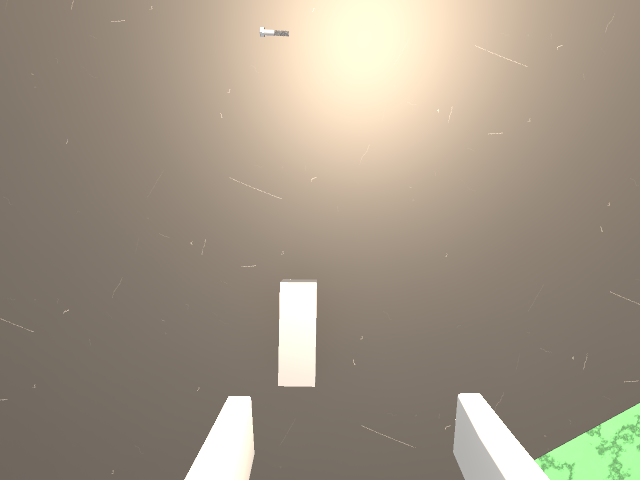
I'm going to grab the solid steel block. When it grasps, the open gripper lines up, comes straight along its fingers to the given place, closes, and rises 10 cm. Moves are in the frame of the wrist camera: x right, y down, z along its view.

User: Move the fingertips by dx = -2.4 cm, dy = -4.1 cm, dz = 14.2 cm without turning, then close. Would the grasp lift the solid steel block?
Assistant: No
